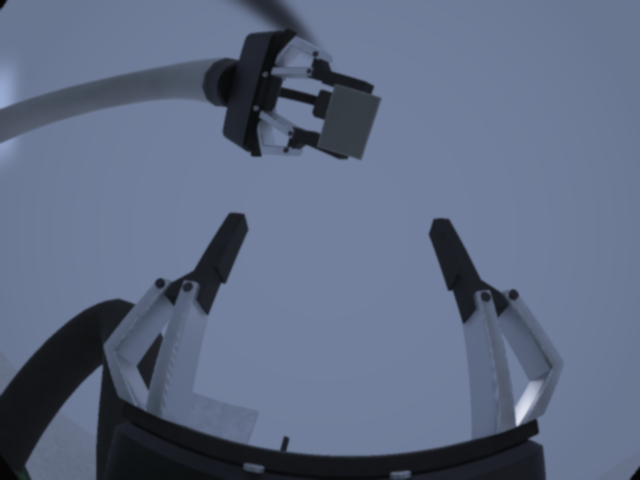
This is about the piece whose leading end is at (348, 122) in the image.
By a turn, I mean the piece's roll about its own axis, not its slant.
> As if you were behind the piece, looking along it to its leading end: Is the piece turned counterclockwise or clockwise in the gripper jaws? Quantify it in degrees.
2.5° clockwise
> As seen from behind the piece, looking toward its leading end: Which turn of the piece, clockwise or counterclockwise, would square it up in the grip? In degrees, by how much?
2.5° counterclockwise
